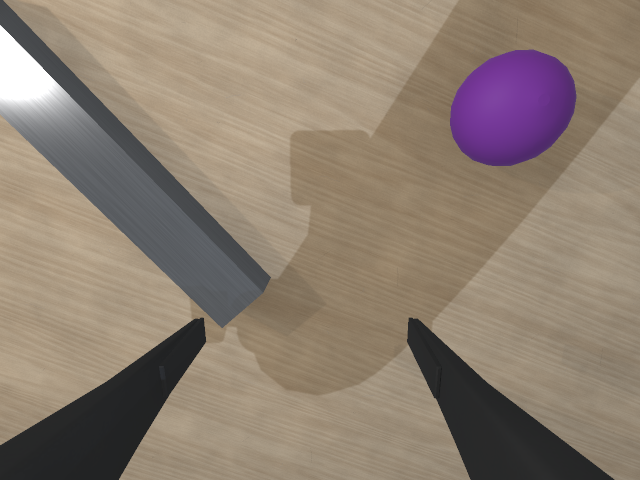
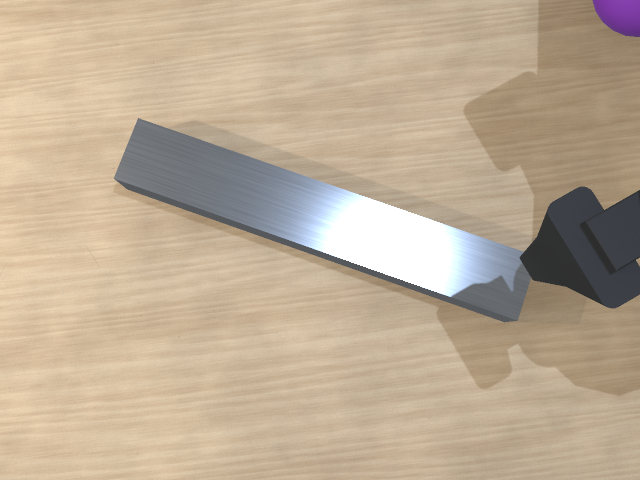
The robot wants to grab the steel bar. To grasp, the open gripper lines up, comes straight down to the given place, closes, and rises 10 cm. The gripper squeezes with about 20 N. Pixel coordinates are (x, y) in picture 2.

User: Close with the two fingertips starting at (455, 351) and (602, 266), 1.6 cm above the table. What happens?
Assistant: A finger catches its edge, and pushes it aside.
